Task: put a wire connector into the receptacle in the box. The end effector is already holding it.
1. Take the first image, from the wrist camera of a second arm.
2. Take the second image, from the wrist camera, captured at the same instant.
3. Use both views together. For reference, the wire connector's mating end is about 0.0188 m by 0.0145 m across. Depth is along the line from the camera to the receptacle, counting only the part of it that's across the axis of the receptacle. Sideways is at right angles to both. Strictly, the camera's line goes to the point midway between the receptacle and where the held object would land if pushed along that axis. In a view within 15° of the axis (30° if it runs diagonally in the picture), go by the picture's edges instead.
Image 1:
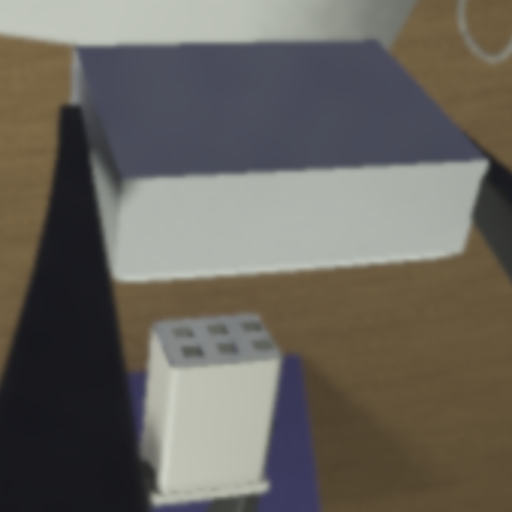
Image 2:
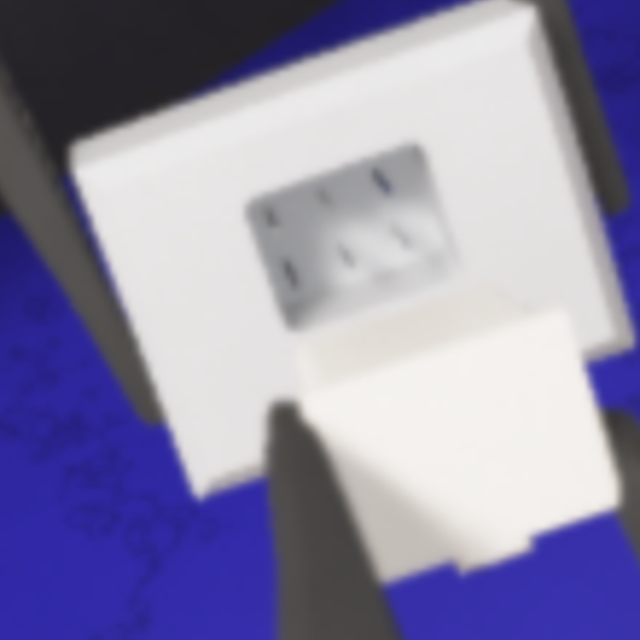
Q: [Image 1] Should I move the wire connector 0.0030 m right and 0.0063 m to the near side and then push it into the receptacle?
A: No. Tilt the wire connector's tail end 3° left and 9° to the far side, pivoting on its leading end. Then make that move, and guide it straight in.

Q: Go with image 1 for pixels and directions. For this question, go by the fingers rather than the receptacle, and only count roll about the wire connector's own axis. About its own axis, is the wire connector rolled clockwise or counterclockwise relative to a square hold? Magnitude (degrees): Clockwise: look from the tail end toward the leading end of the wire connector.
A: 21° counterclockwise

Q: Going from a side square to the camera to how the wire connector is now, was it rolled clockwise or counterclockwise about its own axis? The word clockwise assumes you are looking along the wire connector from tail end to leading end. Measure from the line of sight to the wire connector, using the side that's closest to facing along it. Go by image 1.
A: Clockwise

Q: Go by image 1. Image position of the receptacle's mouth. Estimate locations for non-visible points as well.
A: (258, 213)

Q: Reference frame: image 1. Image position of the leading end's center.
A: (216, 339)

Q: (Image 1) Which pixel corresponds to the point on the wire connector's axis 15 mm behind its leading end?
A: (207, 413)

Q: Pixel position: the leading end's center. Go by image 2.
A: (420, 392)

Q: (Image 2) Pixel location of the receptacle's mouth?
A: (354, 238)

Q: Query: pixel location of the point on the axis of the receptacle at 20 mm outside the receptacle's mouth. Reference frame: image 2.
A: (384, 289)

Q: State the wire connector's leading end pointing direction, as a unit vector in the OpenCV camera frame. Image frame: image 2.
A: [0.14, -0.21, 0.97]

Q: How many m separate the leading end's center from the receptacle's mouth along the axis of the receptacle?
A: 0.0296 m

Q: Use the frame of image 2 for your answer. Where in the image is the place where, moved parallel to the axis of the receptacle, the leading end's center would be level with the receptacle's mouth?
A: (371, 303)

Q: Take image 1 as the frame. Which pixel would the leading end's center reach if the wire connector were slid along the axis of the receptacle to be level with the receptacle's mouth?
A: (241, 187)

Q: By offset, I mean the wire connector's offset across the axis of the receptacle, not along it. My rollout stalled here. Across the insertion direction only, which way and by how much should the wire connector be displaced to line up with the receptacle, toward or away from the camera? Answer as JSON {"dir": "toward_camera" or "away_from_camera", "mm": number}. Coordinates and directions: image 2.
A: {"dir": "toward_camera", "mm": 6.7}

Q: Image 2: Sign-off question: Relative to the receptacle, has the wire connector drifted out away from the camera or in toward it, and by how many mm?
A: Out away from the camera, 6.7 mm
